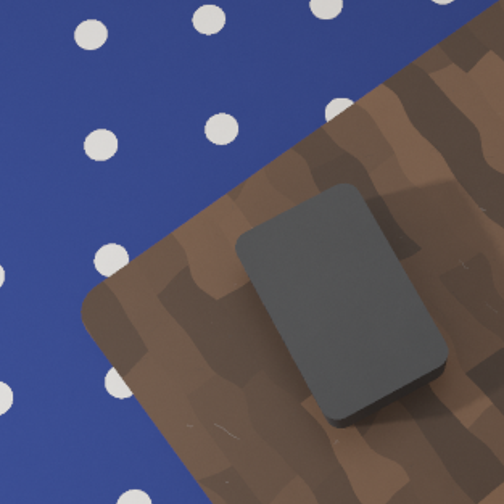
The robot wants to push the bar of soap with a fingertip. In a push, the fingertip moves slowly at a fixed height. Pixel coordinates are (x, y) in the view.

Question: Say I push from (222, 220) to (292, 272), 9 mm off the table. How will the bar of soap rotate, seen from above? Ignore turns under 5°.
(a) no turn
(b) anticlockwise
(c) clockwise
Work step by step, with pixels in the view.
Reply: In the view, it goes mostly right.
The center of mass is at (342, 306).
The push's line passes through the center of mass.
Pushing right, through the center of mass, slides it with almost no turn.
Answer: a
